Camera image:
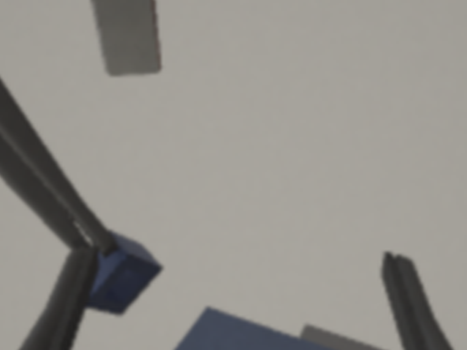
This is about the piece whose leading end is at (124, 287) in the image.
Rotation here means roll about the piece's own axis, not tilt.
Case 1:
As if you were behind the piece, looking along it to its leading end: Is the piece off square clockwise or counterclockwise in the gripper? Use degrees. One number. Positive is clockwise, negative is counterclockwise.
30
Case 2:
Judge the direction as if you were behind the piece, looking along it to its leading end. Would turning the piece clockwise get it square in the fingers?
no
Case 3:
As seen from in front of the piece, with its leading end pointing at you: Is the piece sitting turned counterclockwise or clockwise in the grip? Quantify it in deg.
30° counterclockwise
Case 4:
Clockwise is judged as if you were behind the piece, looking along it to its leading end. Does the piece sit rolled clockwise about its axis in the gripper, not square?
yes
